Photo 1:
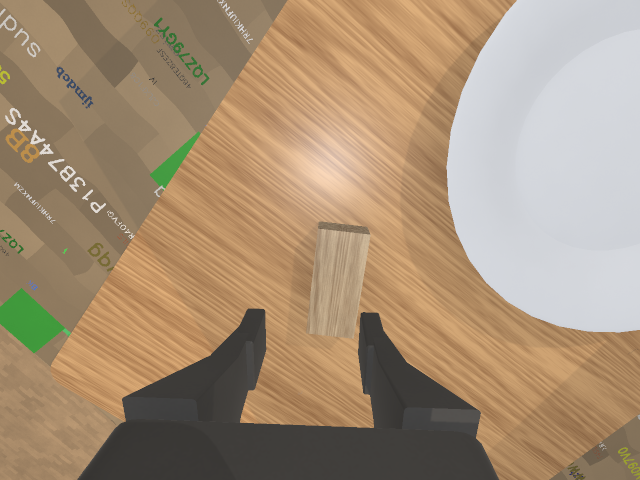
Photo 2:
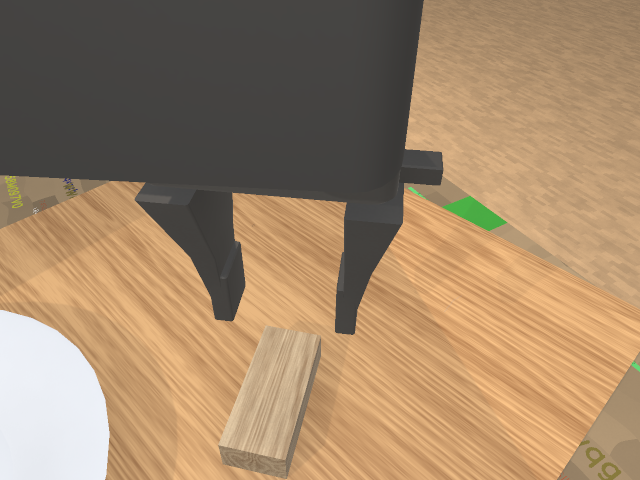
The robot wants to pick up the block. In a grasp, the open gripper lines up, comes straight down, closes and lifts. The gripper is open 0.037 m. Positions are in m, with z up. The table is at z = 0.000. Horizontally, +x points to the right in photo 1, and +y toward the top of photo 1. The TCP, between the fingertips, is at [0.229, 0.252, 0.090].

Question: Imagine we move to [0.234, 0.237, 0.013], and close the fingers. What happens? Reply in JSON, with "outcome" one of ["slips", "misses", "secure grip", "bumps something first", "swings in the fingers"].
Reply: {"outcome": "bumps something first"}
